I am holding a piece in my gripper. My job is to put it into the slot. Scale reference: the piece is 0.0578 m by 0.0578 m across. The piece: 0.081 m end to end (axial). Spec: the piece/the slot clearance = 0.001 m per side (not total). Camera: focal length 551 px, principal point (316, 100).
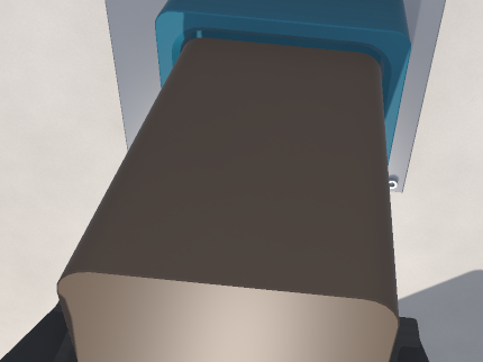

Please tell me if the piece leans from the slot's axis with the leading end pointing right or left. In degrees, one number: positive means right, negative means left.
0
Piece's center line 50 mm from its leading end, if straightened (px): (253, 253)
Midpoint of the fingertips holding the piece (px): (241, 315)
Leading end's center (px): (278, 126)
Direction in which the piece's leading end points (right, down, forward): [0.06, -0.56, 0.83]
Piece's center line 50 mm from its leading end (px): (253, 253)
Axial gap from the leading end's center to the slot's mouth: 0 mm
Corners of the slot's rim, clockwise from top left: (176, 30), (388, 51), (362, 204), (188, 187)
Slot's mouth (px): (278, 125)
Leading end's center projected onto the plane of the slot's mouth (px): (278, 125)
